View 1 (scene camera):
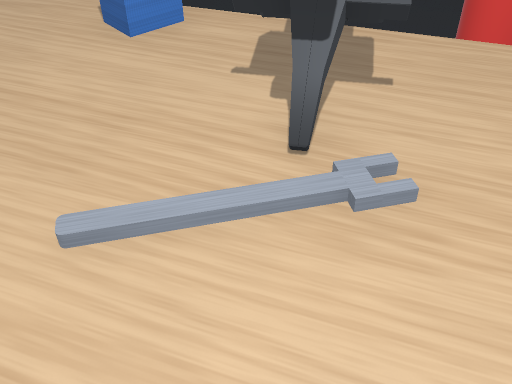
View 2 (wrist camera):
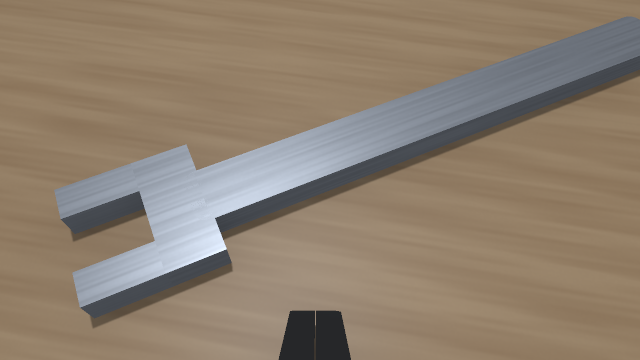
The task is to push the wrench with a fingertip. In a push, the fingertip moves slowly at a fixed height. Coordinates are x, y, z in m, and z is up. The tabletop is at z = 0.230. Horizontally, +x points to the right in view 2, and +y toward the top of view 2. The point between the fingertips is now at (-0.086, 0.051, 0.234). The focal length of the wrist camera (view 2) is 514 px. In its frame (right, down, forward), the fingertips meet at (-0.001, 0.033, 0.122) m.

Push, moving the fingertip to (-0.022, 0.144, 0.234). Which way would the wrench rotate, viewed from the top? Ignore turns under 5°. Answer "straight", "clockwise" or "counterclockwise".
counterclockwise

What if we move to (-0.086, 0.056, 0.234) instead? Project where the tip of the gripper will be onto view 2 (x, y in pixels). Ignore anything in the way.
(315, 299)

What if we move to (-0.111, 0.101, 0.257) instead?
(215, 92)
